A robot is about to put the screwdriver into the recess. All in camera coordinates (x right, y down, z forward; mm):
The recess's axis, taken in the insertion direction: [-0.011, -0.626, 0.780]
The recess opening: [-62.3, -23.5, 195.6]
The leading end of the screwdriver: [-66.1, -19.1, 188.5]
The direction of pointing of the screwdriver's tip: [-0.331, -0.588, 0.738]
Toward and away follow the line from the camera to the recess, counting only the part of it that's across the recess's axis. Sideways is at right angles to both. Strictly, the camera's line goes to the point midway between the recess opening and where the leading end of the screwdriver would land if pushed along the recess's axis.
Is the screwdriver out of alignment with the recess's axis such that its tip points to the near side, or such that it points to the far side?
far side
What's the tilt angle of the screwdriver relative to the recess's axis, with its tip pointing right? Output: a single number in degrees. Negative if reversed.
-16
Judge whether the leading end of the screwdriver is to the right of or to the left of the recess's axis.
left
